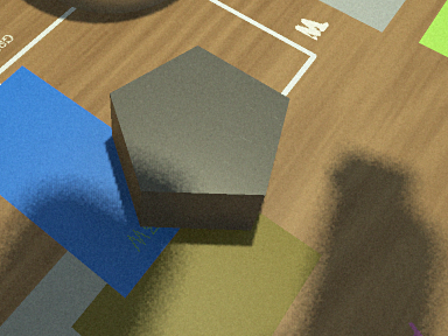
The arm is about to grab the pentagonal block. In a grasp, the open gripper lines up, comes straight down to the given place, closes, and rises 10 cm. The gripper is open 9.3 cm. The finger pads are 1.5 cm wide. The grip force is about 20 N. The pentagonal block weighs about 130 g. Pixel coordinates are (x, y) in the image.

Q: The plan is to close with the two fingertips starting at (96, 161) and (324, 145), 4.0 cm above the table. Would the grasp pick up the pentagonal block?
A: No
